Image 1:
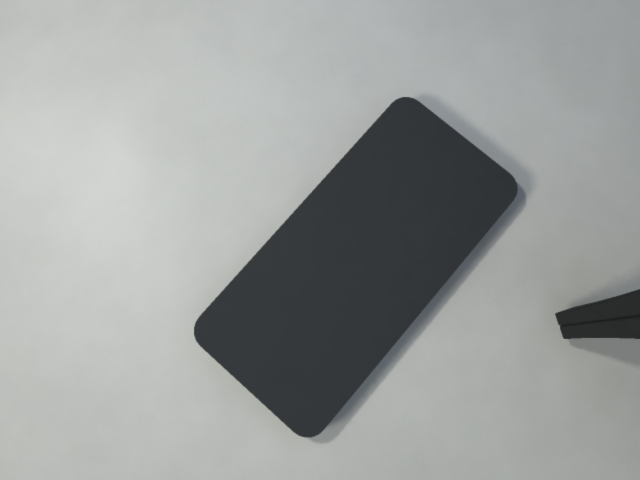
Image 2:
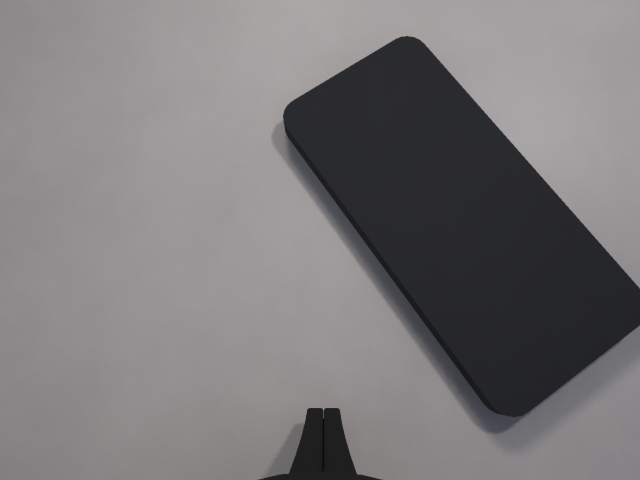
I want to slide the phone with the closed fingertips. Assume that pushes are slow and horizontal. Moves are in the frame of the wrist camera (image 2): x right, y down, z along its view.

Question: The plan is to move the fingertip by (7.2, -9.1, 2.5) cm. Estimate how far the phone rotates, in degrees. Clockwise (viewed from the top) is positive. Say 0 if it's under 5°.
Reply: -26

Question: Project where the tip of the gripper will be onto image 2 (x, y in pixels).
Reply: (497, 182)
